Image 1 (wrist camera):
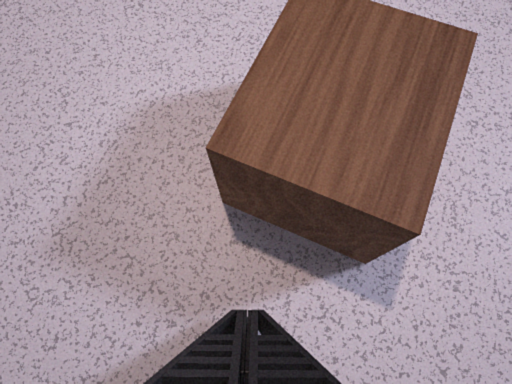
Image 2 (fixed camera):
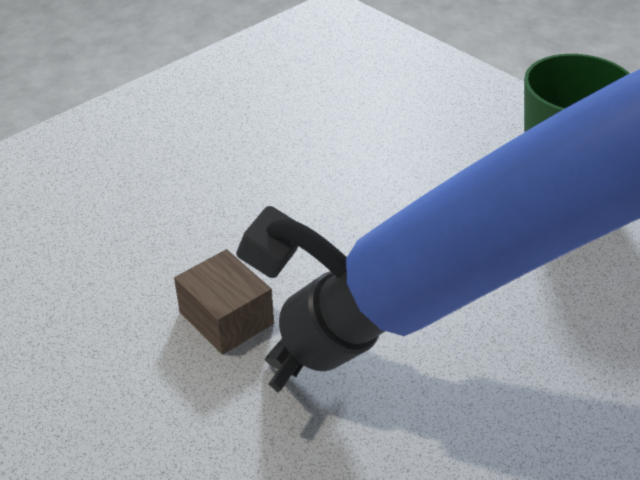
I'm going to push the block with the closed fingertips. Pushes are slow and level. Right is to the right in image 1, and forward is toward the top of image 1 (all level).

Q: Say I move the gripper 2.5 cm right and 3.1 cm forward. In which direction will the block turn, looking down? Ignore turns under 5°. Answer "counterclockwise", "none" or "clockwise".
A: counterclockwise
